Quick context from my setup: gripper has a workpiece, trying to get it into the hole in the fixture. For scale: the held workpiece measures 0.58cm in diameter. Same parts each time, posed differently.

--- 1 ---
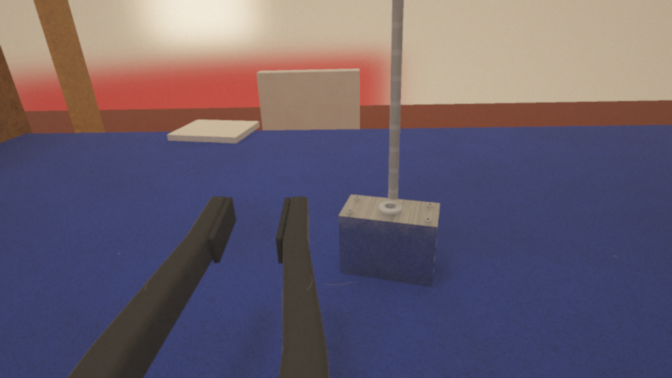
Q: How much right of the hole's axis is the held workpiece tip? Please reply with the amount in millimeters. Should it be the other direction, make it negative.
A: 1
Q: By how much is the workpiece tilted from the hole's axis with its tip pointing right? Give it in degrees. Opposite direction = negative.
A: 1
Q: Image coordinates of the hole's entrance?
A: (390, 205)
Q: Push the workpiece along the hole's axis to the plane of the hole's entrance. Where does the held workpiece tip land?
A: (392, 205)

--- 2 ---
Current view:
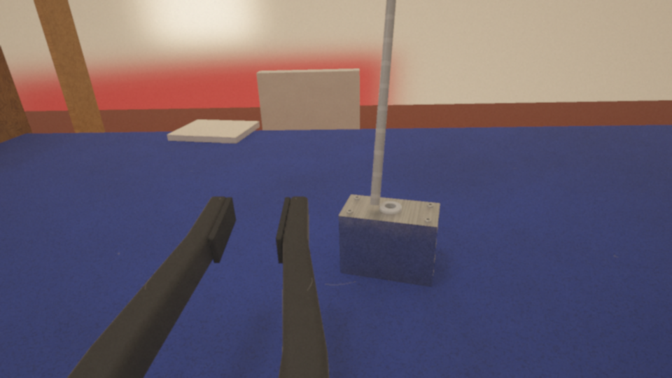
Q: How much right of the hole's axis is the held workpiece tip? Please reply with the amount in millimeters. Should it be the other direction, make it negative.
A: -9
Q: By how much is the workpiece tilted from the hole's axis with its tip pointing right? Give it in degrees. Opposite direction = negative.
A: -3
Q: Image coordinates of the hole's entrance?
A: (390, 205)
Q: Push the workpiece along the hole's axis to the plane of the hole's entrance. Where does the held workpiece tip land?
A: (374, 206)

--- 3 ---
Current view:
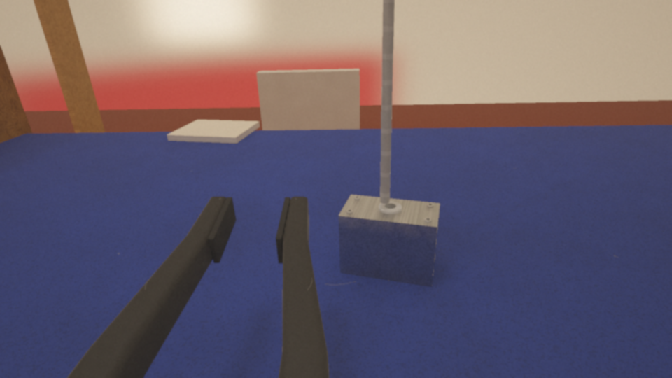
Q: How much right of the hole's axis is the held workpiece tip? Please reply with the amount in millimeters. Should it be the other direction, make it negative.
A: -3
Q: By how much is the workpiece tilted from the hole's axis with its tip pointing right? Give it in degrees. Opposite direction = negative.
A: 0
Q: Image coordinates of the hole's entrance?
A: (390, 205)
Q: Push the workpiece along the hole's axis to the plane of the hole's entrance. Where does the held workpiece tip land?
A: (384, 207)

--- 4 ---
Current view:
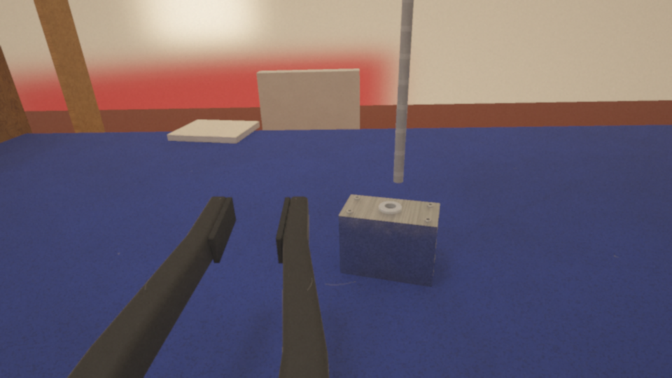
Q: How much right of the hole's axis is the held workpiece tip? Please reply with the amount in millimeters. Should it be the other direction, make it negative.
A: 4
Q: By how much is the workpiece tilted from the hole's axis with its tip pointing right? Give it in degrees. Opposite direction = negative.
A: -1
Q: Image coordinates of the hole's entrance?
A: (390, 205)
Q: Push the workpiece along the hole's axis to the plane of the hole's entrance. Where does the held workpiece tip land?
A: (397, 206)

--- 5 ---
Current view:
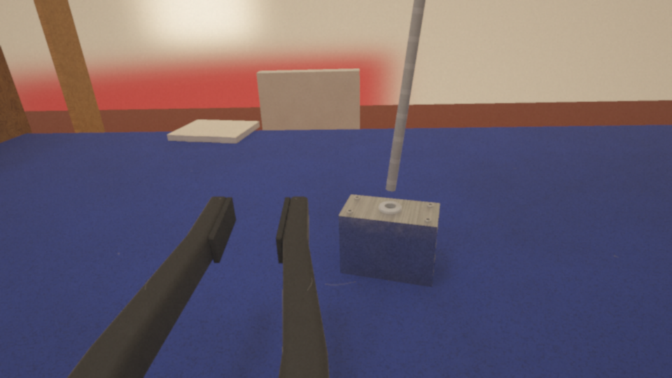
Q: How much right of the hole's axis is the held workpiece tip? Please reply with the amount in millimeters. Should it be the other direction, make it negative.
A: 0
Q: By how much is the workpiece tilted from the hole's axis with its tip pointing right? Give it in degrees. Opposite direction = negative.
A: -6
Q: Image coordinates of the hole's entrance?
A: (390, 205)
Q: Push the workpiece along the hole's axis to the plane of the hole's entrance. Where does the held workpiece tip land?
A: (390, 207)

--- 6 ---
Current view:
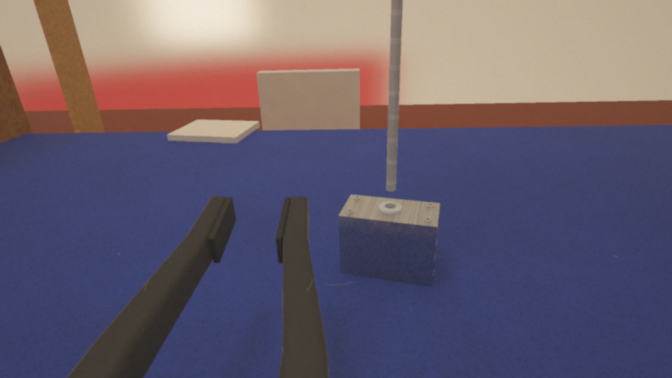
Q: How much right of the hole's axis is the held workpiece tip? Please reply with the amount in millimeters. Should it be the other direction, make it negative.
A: 0
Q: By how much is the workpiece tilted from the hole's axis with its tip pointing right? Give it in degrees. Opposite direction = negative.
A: 0
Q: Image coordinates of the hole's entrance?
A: (390, 205)
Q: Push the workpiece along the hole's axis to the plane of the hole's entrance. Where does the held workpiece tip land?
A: (390, 205)

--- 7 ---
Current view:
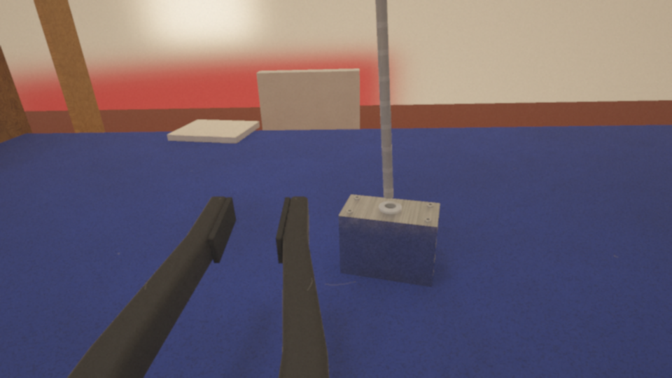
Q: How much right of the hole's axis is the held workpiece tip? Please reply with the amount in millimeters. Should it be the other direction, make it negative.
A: -1
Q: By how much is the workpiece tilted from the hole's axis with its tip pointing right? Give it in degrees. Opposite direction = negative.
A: 3
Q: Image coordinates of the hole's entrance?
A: (390, 205)
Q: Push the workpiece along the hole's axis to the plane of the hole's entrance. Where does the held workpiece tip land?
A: (388, 205)
